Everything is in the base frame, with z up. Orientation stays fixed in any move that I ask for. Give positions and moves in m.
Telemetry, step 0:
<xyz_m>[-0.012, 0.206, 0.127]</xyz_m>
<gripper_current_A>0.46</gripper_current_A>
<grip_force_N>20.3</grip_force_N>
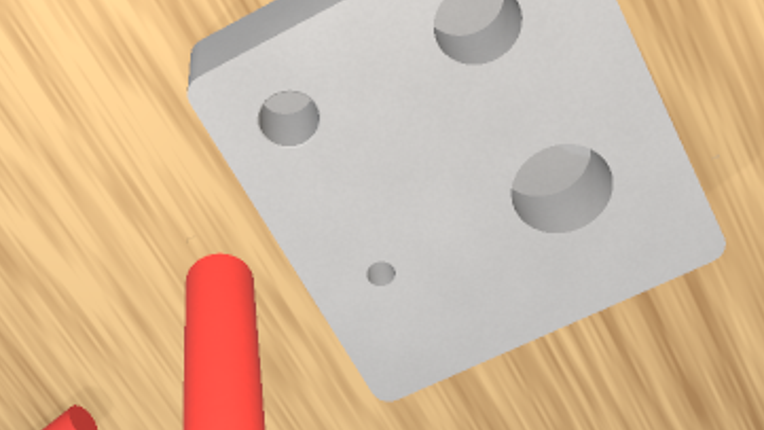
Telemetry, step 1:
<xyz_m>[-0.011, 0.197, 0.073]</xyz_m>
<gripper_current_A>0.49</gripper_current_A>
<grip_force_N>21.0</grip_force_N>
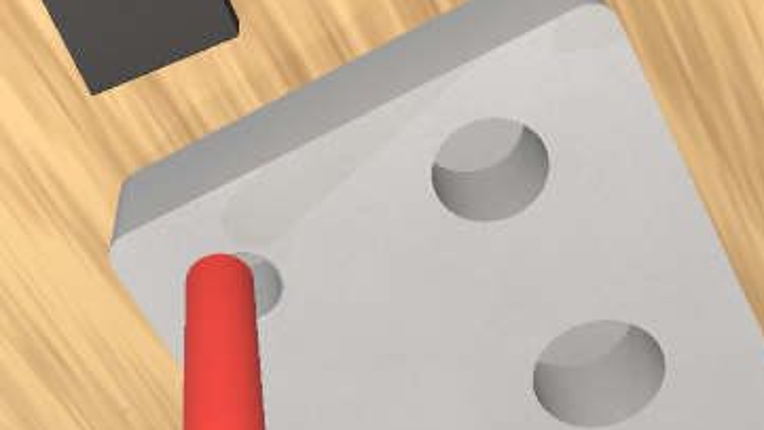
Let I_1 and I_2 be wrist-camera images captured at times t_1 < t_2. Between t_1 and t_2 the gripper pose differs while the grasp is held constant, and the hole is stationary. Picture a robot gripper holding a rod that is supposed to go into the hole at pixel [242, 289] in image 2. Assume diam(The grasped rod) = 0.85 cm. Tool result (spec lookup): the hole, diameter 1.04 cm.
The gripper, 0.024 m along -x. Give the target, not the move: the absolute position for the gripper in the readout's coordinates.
[-0.035, 0.197, 0.073]
